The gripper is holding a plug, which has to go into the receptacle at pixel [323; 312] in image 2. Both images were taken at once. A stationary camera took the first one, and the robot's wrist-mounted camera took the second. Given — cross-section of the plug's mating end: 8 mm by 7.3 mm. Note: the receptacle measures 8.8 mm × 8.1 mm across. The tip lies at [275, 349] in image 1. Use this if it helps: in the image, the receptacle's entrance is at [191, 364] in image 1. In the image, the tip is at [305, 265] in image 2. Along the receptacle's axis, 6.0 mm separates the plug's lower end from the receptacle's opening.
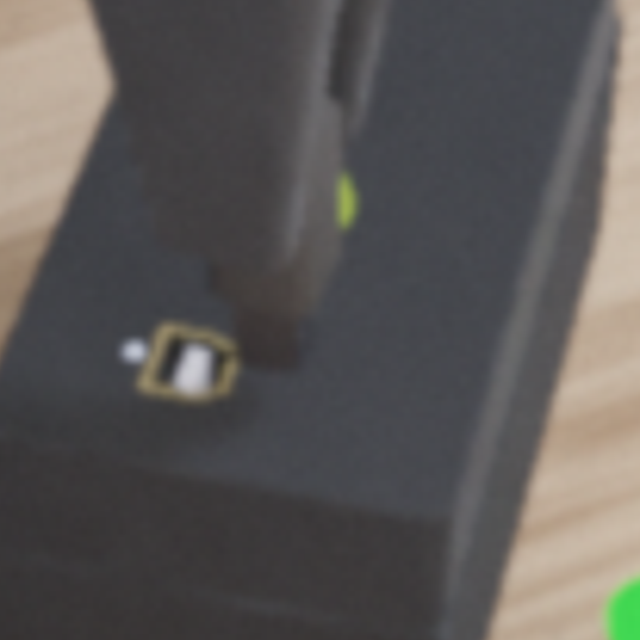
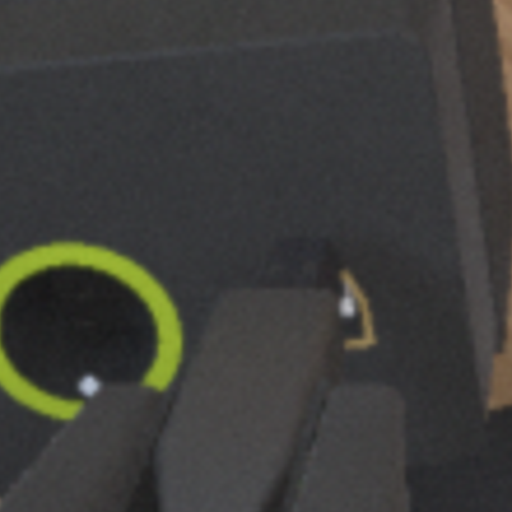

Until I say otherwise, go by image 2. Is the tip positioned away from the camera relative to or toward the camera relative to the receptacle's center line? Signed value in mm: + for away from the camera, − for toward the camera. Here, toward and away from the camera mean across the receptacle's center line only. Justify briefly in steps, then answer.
Image 2: tip at [305, 265], receptacle at [323, 312]
Image 1: tip at [275, 349], receptacle at [191, 364]
Let g be the gap along the axis, d the offset away from image 2's camera, and s the offset to the right in image 2
s ≈ -3.5 mm
In image 2 it looks -4.1 mm out along the axis: 0.59 g + 0.81 d + 0.01 s = -4.1
In image 1 it looks 9.4 mm across the axis (right is positive): -0.77 d - 0.63 s = 9.4
Solving: g = 5.9 mm, d = -9.3 mm
=> -9.3

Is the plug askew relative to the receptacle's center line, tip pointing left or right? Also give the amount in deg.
1 degree left

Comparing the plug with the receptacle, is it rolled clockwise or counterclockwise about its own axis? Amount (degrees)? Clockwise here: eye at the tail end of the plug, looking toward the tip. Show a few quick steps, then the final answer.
Across its tip, its midline runs from [268, 265] to [342, 265]
Matched to the receptacle, that would run from [269, 268] to [342, 262]
So it's rolled about 6° clockwise
=> 6 degrees clockwise

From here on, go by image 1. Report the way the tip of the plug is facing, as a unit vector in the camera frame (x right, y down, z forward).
[0.03, 0.72, 0.70]

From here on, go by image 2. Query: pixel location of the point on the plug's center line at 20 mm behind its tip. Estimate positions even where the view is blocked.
[265, 391]

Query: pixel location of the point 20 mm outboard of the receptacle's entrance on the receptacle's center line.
[286, 432]

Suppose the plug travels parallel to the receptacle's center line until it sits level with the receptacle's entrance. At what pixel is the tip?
[316, 235]

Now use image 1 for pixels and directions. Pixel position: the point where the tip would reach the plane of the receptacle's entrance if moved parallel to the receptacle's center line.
[274, 385]

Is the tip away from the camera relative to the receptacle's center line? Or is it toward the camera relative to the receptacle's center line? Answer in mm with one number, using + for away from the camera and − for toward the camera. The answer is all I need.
-3.1

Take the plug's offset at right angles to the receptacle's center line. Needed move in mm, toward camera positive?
-3.1 mm
